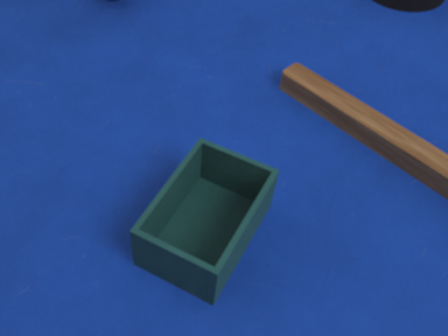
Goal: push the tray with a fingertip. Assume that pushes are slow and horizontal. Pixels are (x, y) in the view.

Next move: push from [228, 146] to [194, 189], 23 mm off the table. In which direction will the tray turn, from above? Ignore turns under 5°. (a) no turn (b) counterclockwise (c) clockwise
b
